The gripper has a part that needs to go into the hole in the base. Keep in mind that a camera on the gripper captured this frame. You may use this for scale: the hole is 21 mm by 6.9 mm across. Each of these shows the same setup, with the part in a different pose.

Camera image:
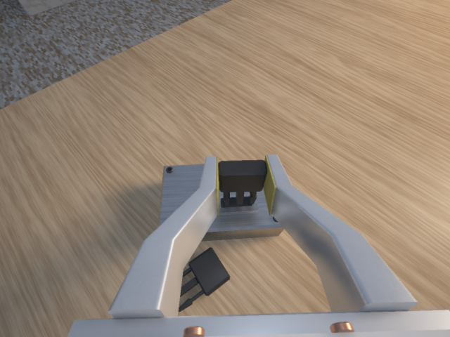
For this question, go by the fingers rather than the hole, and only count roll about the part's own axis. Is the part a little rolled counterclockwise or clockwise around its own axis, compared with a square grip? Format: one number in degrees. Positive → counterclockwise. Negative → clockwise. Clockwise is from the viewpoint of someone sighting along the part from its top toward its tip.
0
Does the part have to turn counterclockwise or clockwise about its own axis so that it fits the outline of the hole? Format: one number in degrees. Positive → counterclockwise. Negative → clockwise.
2
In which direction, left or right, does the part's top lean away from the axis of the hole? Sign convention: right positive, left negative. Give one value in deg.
-1
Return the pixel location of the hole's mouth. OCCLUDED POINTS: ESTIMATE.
(236, 201)
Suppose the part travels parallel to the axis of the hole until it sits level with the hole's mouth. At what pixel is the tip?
(238, 203)
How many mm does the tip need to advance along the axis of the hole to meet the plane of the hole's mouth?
5.9 mm

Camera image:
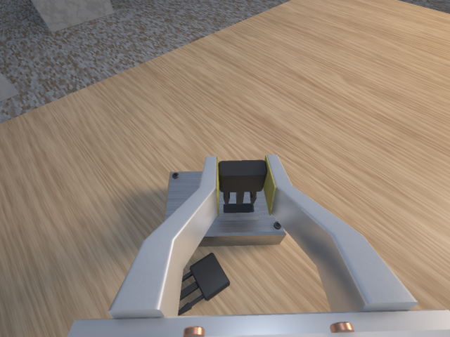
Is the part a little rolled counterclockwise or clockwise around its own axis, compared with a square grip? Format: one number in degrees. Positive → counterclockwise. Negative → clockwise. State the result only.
0
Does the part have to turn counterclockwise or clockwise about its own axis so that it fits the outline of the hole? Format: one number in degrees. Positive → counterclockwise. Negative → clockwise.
0
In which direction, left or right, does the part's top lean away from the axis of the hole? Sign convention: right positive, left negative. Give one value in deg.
0
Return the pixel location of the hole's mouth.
(238, 208)
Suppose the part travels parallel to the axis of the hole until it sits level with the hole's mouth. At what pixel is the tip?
(238, 208)
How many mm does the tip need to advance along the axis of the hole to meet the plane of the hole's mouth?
12.2 mm
